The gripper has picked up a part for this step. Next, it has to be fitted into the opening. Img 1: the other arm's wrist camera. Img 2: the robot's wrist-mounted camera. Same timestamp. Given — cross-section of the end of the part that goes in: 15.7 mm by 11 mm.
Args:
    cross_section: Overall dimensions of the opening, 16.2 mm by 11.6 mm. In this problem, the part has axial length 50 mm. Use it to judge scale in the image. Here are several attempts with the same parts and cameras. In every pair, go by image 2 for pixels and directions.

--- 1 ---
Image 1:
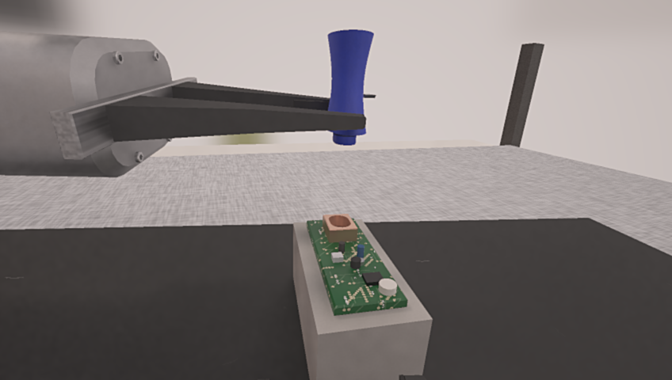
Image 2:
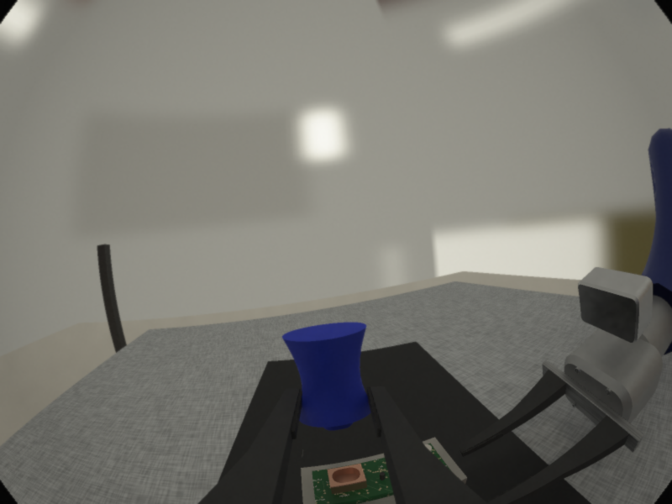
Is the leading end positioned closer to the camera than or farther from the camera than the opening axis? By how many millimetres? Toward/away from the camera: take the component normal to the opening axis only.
0.0 mm
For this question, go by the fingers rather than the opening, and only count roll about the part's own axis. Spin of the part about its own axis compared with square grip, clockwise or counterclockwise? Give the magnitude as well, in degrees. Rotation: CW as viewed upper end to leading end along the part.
7° counterclockwise
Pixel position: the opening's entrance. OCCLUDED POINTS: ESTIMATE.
(346, 475)
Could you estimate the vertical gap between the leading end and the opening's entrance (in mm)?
44.5

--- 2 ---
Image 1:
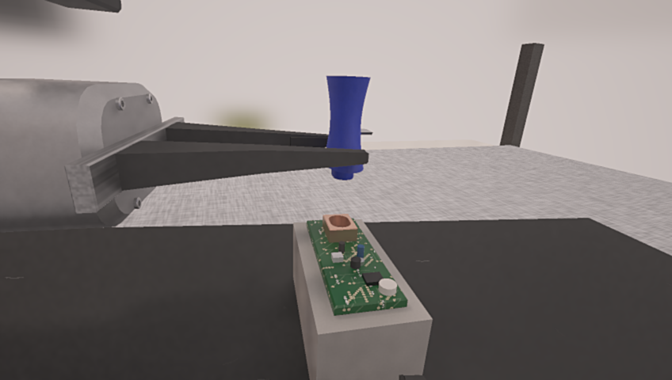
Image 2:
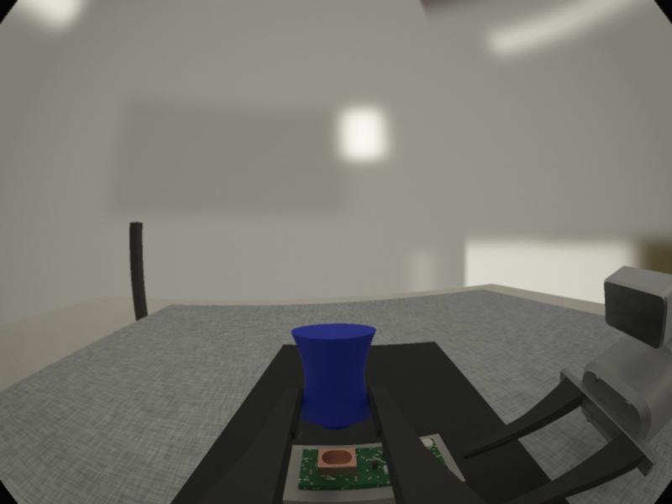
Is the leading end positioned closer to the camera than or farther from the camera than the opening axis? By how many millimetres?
0.0 mm
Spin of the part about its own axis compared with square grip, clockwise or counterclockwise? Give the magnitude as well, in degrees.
0°
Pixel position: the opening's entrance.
(336, 457)
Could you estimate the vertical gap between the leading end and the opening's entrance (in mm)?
26.5

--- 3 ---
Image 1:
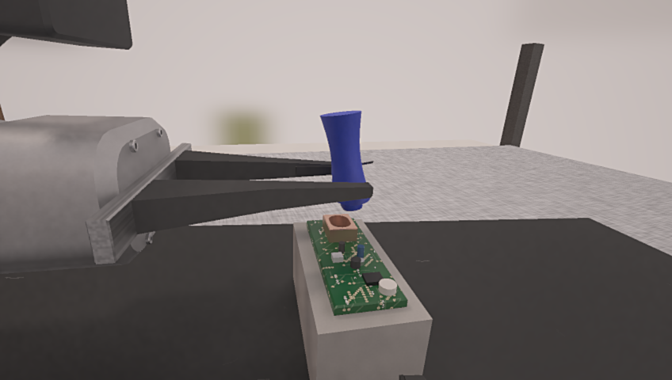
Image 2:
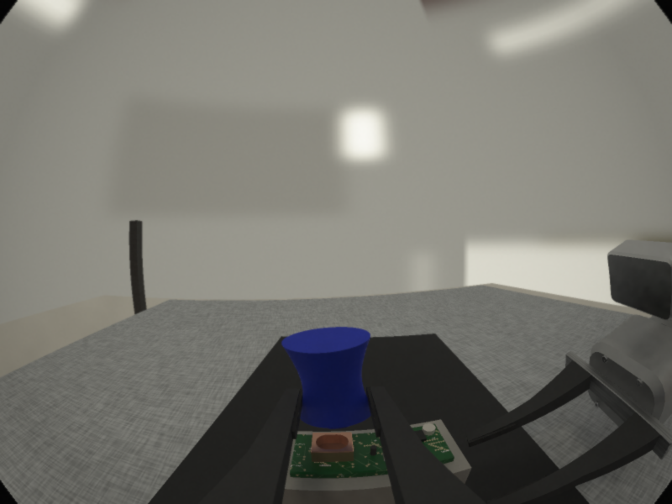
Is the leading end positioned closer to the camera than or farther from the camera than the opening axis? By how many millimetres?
5.5 mm farther
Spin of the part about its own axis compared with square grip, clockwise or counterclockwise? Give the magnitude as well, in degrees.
0°
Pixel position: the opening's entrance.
(332, 441)
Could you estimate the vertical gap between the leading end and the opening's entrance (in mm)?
9.8

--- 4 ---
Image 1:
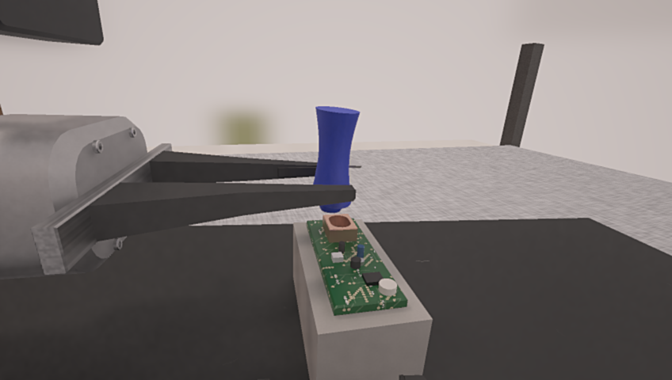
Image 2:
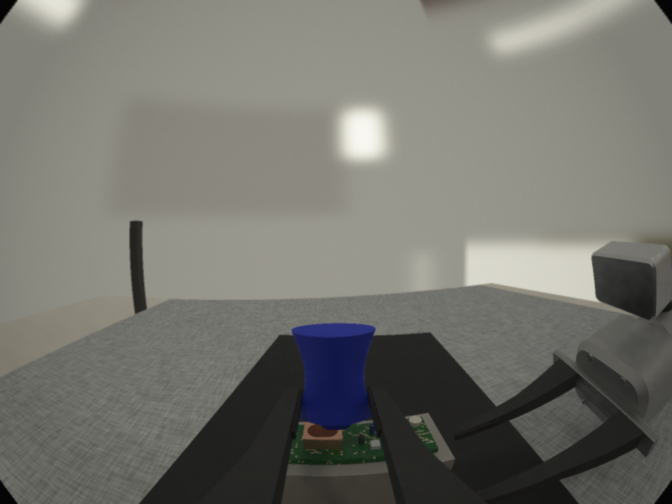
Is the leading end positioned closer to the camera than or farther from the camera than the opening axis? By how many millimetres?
7.9 mm closer
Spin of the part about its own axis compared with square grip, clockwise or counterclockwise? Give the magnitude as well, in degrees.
0°
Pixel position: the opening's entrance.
(322, 430)
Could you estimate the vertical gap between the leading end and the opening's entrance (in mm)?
11.5

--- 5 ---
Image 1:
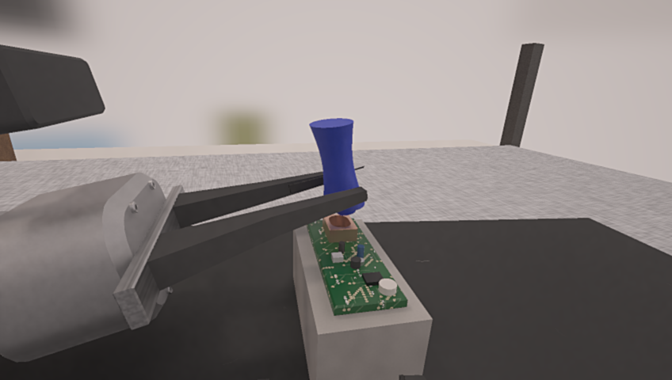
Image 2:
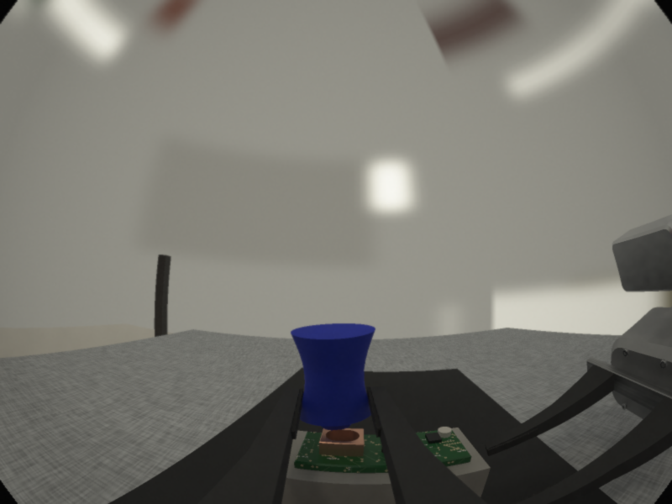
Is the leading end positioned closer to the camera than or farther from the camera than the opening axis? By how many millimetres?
4.0 mm farther
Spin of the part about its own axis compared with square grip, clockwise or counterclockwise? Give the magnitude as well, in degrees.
5° counterclockwise
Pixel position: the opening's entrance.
(342, 435)
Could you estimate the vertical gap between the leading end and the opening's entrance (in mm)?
4.9
